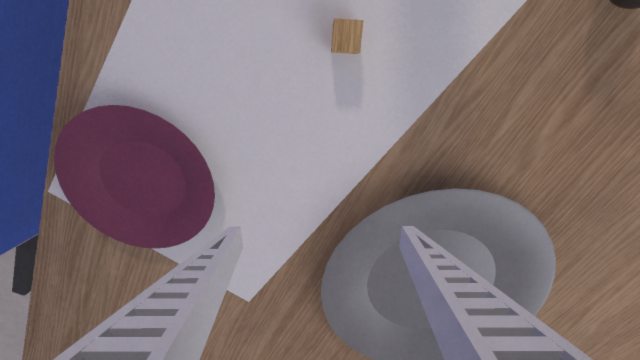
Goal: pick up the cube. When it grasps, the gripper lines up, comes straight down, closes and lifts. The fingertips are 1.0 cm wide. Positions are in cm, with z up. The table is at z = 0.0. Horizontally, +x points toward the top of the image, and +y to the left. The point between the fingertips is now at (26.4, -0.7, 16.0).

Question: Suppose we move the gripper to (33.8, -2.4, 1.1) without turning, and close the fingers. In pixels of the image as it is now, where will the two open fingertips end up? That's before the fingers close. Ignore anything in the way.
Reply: (302, 50) and (379, 50)

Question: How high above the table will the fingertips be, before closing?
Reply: 1.1 cm

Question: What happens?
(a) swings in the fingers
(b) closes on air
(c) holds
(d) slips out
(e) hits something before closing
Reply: c
